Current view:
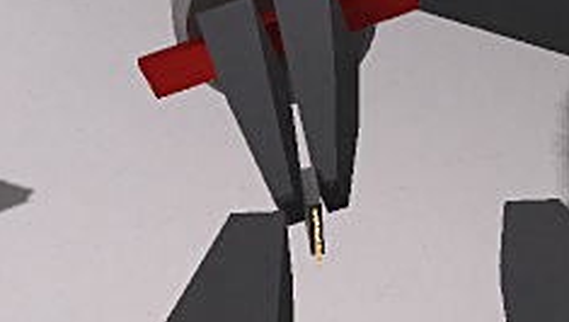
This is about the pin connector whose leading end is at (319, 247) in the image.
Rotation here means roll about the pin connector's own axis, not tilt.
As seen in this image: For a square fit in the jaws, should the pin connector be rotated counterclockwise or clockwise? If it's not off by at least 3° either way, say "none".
Counterclockwise

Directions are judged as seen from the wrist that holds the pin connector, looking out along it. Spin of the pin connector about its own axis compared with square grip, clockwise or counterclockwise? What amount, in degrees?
15° counterclockwise

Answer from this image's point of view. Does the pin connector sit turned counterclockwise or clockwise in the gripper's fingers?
Clockwise

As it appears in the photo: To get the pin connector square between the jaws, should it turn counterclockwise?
Yes
